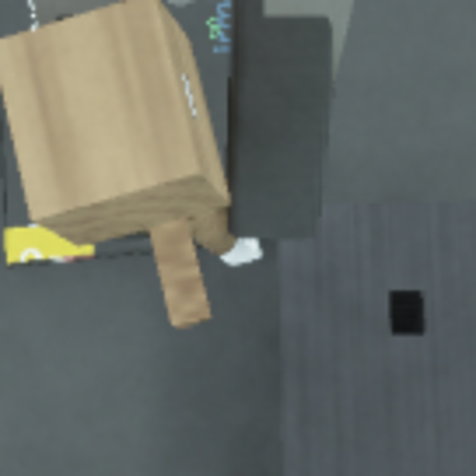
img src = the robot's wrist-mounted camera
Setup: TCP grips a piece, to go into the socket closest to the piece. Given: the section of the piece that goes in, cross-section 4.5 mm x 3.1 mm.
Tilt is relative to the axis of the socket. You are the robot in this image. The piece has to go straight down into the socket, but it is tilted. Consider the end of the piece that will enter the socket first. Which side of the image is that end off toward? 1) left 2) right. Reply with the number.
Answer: 2
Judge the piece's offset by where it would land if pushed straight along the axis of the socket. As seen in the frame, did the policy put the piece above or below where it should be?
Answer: Above
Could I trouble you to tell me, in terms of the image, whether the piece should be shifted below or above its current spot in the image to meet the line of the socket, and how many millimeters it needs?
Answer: Below, 0.9 mm
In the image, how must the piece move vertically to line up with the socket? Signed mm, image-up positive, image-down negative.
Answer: -0.9 mm
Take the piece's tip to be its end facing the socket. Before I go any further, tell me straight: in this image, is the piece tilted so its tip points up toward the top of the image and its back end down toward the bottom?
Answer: Yes
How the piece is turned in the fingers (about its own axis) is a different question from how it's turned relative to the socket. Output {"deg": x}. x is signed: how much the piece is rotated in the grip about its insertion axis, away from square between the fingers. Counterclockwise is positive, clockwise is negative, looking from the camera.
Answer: {"deg": 14}
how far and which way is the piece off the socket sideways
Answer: 17.6 mm left
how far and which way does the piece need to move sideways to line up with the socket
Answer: 17.6 mm right
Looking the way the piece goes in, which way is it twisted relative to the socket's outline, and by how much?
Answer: Counterclockwise, 13°
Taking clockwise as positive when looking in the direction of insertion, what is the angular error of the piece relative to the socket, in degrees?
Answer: -13°
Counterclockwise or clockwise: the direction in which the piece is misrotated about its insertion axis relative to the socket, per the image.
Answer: counterclockwise
